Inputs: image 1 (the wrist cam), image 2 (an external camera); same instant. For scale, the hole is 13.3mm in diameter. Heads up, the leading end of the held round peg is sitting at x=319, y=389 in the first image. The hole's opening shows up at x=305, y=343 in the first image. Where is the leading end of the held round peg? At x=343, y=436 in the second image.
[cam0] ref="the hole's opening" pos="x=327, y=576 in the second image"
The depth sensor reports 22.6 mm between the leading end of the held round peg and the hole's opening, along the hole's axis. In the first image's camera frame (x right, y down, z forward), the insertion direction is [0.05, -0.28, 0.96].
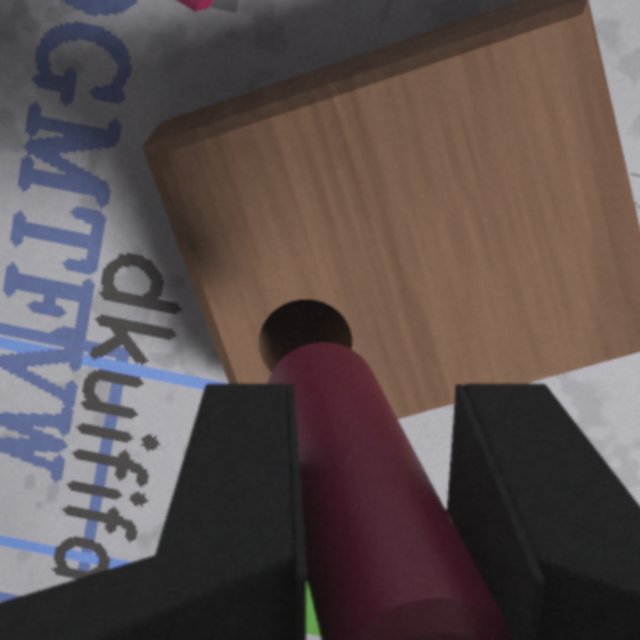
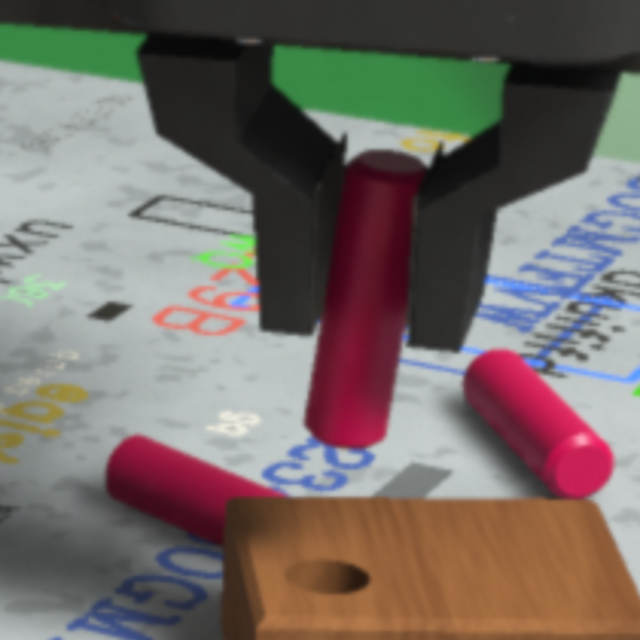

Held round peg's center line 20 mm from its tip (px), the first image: x=353, y=481
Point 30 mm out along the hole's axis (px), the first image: x=318, y=449
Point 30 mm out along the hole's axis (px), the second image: x=338, y=401
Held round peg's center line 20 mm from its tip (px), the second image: x=363, y=319
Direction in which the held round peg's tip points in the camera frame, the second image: [-0.06, 0.91, 0.41]
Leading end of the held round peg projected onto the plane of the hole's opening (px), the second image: x=335, y=568
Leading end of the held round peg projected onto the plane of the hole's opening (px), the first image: x=308, y=318

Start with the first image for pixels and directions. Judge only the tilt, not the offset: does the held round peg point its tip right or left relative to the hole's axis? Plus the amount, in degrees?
6 deg left

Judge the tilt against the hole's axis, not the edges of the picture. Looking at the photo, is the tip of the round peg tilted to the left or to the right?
To the left.

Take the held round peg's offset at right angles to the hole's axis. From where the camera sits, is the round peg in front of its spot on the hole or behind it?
in front

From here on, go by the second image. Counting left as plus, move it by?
1.1 mm

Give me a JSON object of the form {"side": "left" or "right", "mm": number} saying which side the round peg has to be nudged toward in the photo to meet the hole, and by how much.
{"side": "left", "mm": 1.1}
